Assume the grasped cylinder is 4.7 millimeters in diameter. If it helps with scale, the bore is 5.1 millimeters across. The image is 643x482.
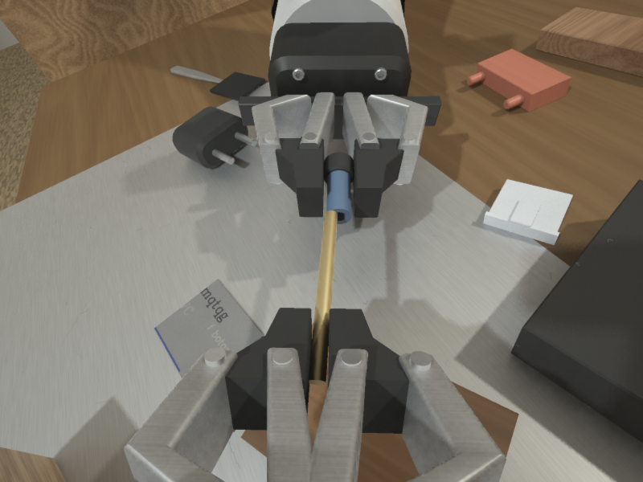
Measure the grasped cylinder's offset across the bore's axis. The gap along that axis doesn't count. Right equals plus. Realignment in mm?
3 mm
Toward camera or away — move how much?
1 mm away from the camera.
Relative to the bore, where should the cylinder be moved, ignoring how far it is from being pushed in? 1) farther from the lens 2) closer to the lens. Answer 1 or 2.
1
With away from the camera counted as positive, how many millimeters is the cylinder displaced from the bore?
-1 mm
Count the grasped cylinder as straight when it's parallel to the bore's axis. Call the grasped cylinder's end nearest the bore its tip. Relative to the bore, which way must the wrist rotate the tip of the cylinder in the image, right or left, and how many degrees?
Left, 3 degrees
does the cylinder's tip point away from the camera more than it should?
yes
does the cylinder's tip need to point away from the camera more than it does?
no
